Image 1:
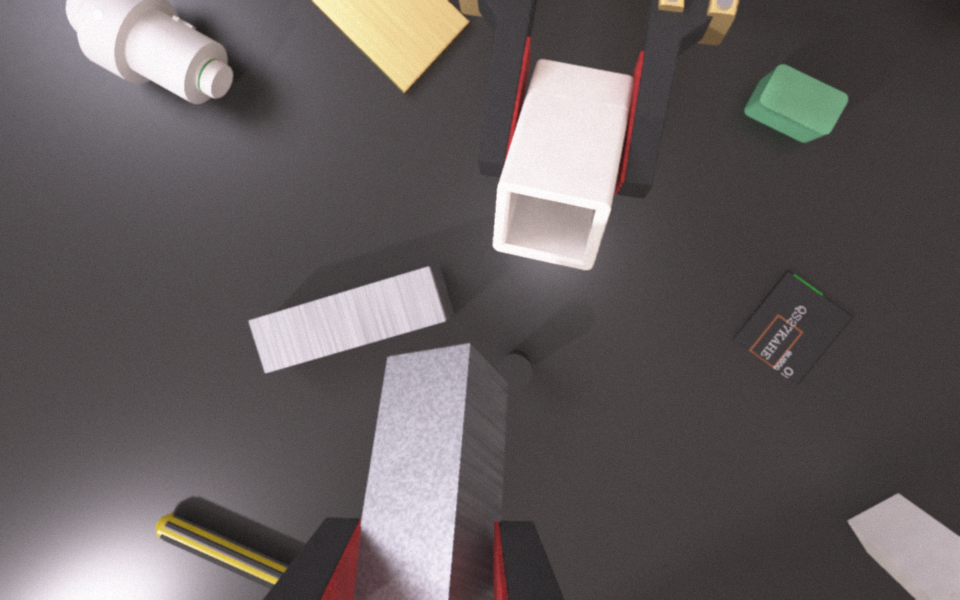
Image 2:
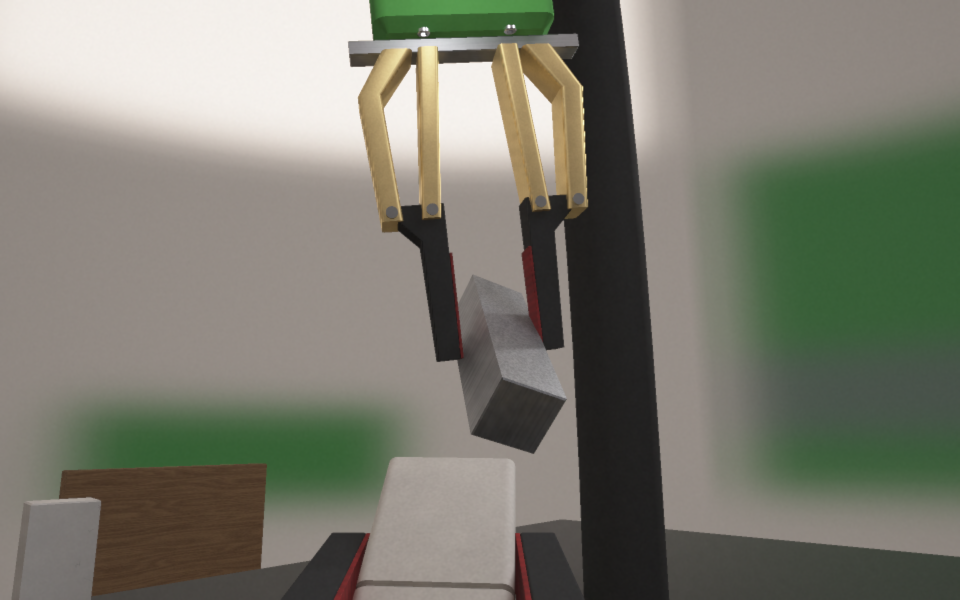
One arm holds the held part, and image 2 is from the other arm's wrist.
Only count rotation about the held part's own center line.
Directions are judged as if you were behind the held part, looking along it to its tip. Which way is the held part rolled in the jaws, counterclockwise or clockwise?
Counterclockwise
